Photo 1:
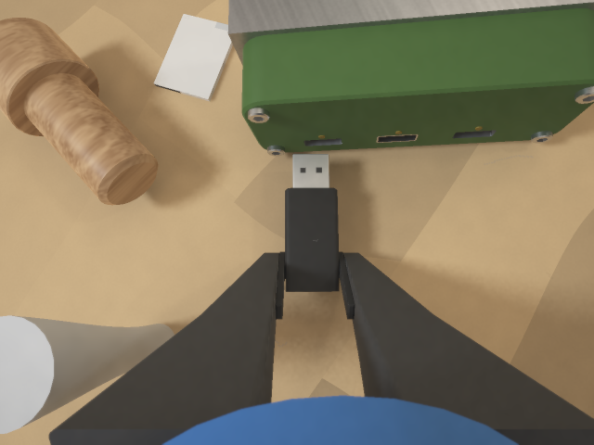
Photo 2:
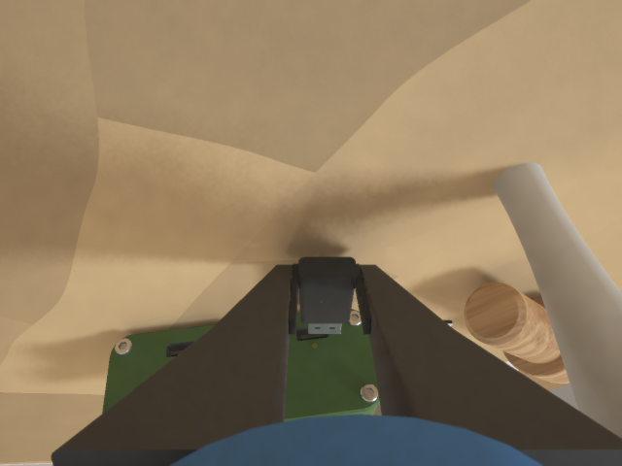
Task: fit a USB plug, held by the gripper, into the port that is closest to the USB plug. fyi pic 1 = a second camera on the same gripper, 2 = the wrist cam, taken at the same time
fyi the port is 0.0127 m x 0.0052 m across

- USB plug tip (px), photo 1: (310, 156)
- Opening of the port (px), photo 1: (322, 142)
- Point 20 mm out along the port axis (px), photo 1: (324, 199)
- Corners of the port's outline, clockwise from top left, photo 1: (303, 140), (341, 138), (341, 144), (305, 146)
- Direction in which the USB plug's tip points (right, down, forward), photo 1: [-0.01, -0.98, 0.19]
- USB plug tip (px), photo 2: (324, 328)
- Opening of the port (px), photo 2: (312, 332)
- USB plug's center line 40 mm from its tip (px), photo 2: (326, 275)
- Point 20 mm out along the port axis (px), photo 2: (312, 310)
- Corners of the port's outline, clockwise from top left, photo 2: (295, 328), (328, 324), (330, 337), (297, 341)
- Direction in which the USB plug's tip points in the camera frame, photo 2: [0.01, 0.57, 0.82]
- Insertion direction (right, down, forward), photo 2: [0.01, 0.57, 0.82]
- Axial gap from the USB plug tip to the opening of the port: 5 mm
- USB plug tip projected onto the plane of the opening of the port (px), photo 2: (324, 333)
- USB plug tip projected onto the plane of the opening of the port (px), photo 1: (310, 142)

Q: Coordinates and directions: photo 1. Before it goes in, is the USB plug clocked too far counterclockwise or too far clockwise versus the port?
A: clockwise

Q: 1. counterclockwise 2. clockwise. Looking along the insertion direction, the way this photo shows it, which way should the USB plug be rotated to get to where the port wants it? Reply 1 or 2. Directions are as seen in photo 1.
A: 1
